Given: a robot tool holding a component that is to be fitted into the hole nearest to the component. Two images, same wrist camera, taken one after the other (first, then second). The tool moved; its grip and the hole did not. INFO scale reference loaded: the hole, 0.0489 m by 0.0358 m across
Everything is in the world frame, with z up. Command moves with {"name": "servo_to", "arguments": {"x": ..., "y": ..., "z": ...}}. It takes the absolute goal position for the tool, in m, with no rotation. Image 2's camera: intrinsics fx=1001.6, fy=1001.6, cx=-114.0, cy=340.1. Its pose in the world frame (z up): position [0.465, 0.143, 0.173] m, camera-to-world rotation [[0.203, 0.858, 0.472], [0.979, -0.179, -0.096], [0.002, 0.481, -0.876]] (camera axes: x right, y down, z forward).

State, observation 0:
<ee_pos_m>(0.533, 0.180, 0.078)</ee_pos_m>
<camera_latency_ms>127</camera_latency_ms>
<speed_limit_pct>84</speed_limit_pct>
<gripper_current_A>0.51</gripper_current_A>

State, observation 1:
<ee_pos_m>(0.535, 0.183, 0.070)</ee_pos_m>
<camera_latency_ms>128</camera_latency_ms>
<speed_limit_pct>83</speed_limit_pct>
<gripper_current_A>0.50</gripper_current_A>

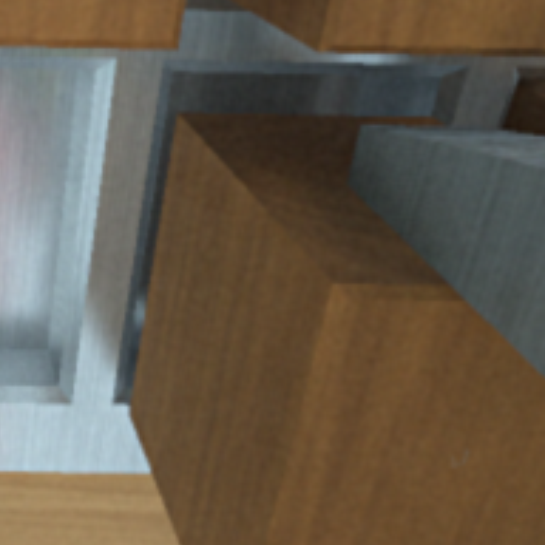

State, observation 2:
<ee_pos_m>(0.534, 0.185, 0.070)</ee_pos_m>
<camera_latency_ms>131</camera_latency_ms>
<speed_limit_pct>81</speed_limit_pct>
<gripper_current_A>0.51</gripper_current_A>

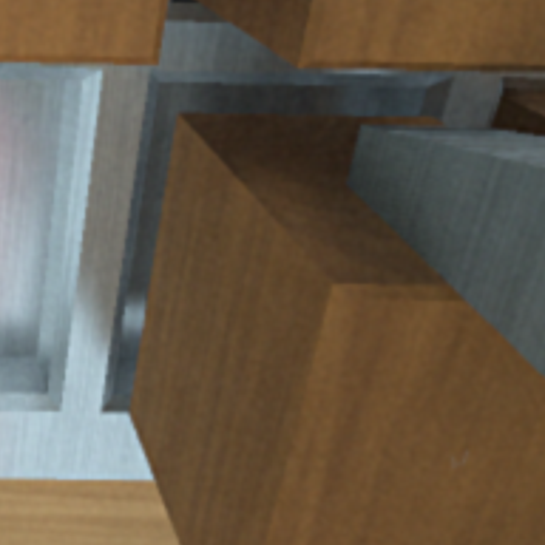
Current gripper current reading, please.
0.51 A
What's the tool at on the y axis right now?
0.185
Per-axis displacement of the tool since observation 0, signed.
(0.001, 0.005, -0.008)
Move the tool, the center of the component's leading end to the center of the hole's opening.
{"name": "servo_to", "arguments": {"x": 0.533, "y": 0.185, "z": 0.067}}
